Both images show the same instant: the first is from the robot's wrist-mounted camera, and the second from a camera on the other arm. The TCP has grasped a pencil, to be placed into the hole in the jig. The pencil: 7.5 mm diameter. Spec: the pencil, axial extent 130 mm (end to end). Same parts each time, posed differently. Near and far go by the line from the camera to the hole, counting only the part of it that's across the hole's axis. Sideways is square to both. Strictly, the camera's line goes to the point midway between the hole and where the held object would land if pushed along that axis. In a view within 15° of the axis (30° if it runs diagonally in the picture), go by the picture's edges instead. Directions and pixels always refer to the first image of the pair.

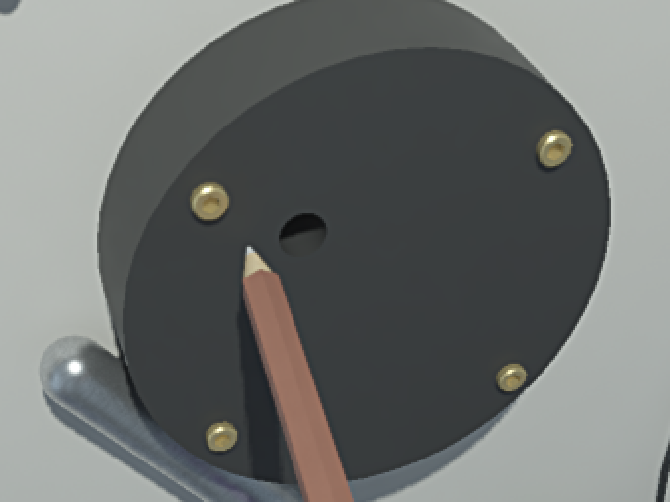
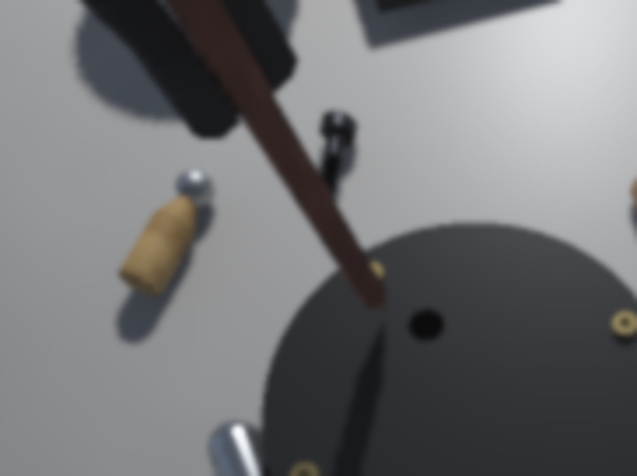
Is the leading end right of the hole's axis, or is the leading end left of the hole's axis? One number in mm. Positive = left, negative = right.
10
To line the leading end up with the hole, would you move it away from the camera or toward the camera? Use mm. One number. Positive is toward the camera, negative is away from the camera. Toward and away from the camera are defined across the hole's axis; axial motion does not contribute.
-4
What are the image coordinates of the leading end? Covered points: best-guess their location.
[248, 248]
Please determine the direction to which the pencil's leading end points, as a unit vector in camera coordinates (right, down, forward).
[-0.23, -0.74, 0.63]

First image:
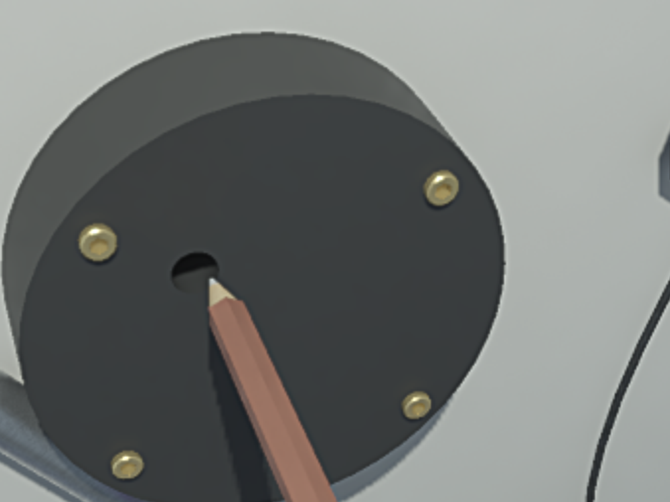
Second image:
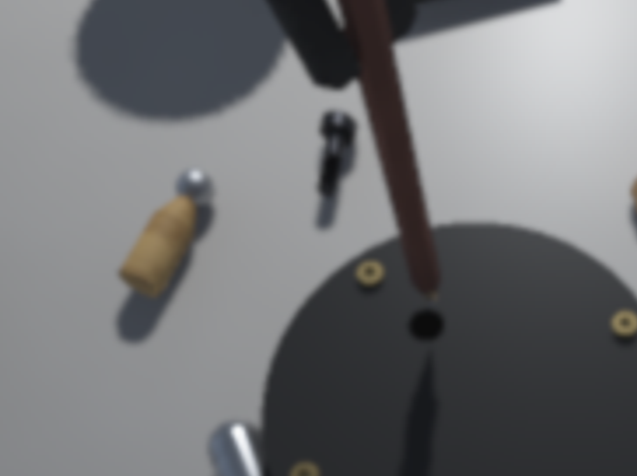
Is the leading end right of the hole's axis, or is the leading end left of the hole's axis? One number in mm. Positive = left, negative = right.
-2
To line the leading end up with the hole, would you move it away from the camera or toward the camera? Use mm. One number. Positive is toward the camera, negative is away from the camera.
-2
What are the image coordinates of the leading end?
[211, 280]
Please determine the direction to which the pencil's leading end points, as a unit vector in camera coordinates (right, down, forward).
[-0.32, -0.68, 0.66]

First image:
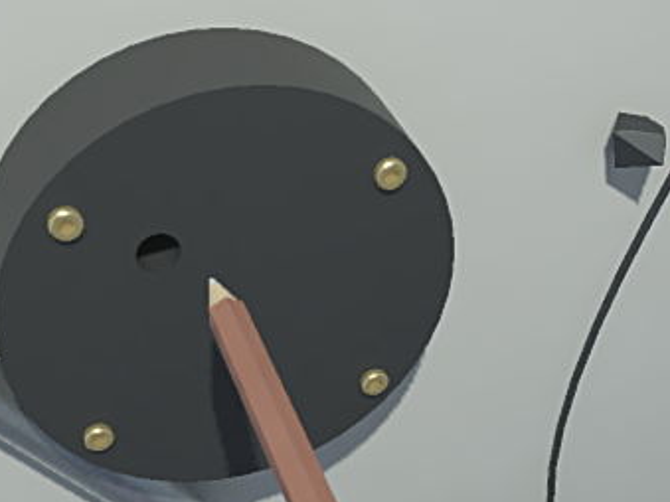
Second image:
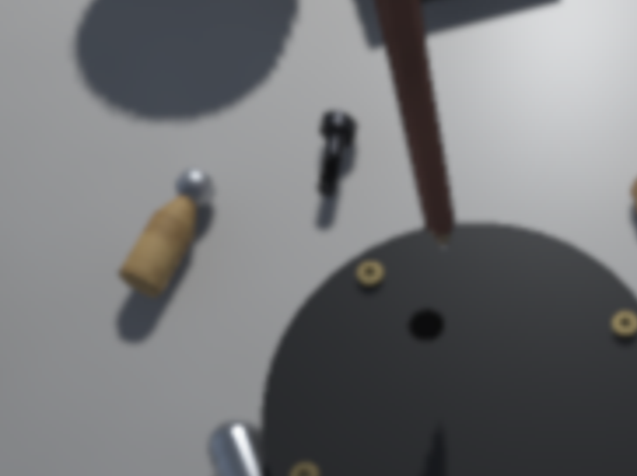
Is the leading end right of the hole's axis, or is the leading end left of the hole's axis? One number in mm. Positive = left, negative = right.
-8
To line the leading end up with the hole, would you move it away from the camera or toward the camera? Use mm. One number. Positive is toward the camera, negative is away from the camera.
-7
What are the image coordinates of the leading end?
[211, 280]
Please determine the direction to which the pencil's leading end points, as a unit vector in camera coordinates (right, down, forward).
[-0.32, -0.68, 0.66]

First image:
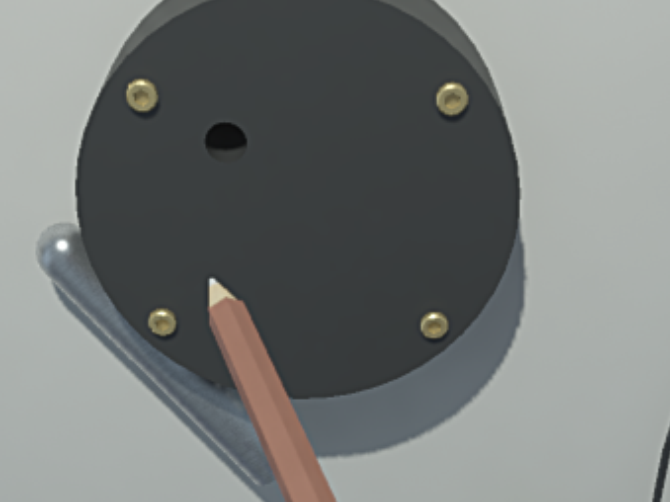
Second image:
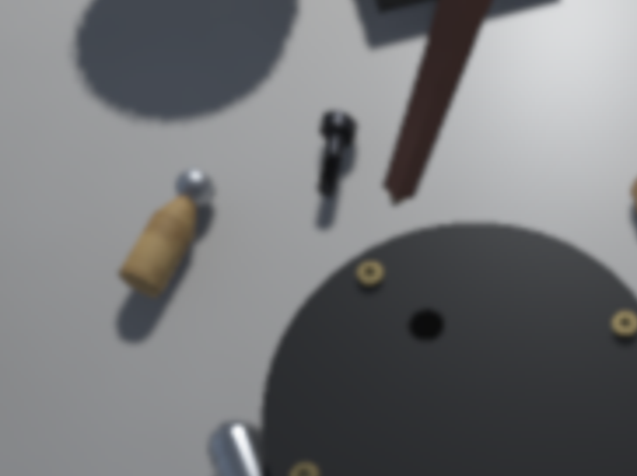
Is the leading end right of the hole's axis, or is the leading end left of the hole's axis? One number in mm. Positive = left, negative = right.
-2
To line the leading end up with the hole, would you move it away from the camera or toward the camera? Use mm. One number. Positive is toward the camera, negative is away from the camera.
3
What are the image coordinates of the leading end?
[211, 280]
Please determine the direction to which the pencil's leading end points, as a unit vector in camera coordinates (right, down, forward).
[-0.32, -0.68, 0.66]
